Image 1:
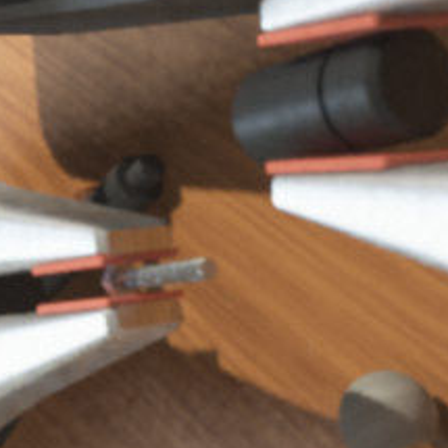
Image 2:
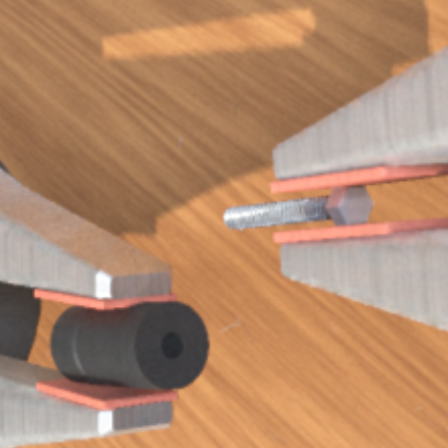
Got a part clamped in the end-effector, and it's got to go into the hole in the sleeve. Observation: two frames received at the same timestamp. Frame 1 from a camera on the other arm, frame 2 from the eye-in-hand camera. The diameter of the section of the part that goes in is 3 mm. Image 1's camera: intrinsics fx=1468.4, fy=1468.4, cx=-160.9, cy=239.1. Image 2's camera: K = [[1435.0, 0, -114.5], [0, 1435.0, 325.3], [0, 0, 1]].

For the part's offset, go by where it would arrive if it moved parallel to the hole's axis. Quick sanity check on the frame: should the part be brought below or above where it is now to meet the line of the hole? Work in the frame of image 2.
Below

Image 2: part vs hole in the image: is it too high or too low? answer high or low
high

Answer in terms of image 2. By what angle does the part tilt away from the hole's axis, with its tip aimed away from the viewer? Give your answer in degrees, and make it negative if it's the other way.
0

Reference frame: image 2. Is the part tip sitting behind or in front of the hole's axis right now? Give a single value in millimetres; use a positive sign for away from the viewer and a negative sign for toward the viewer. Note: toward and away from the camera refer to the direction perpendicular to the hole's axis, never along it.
-1.6
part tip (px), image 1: (209, 268)
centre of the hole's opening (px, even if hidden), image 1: (276, 118)
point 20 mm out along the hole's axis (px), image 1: (182, 144)
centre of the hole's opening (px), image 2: (172, 345)
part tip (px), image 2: (232, 218)
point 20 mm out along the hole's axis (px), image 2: (264, 347)
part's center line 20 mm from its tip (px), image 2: (339, 206)
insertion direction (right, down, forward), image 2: [-0.41, 0.00, 0.91]
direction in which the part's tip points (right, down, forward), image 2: [-0.41, 0.00, 0.91]
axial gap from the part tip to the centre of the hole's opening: 16.5 mm
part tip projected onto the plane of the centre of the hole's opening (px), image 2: (158, 226)
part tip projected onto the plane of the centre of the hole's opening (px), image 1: (289, 258)
